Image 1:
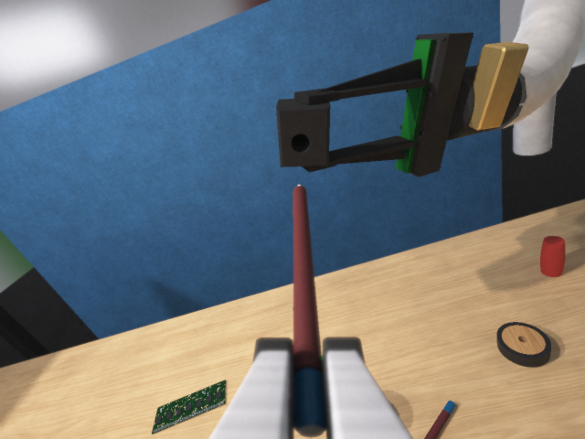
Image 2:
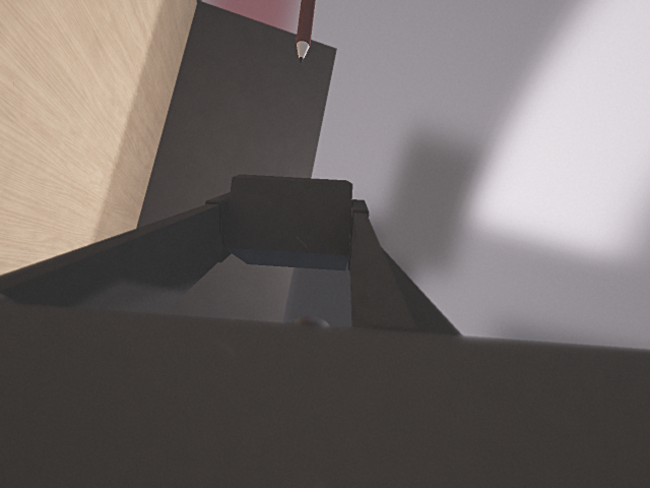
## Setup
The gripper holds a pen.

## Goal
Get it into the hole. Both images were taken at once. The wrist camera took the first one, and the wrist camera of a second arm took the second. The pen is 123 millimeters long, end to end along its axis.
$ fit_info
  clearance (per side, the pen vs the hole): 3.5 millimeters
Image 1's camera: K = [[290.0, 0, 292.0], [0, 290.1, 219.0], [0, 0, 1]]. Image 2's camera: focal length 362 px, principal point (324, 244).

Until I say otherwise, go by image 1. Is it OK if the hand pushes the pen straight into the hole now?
Yes. It's lined up and straight, so push it straight in.
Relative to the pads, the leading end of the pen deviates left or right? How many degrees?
1 degree left
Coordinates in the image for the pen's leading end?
(299, 184)
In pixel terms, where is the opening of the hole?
(300, 143)
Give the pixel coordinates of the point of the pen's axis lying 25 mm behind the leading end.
(300, 205)
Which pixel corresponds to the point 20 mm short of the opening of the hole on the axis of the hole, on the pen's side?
(300, 152)
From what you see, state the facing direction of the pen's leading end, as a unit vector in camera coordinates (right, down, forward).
[0.00, -0.52, 0.85]
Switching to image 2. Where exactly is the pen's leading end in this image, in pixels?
(300, 62)
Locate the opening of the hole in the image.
(290, 194)
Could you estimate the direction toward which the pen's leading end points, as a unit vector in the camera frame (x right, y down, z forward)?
[-0.10, 0.98, -0.19]
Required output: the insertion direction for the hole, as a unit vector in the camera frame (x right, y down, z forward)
[-0.07, 0.97, -0.21]
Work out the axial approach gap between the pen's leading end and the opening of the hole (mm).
67.9
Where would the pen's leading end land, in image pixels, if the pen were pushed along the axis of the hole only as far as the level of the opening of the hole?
(287, 194)
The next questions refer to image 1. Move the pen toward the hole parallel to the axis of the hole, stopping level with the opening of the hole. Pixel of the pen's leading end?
(299, 145)
